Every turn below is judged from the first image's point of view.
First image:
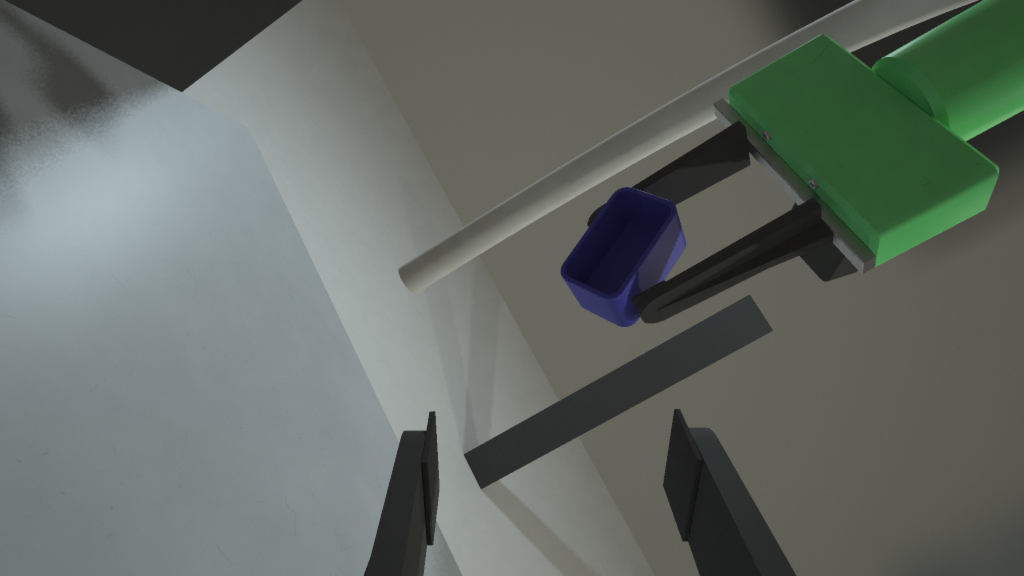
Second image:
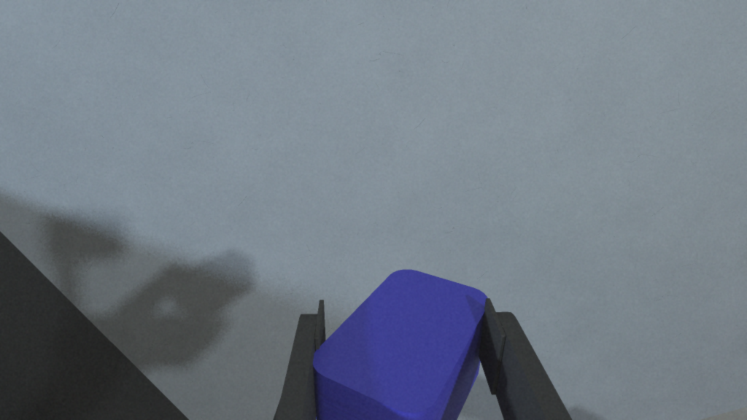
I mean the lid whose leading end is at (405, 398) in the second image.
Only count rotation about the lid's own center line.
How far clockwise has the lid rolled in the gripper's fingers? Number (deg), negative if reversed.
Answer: -31
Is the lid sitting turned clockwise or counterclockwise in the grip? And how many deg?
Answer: Counterclockwise, 31°
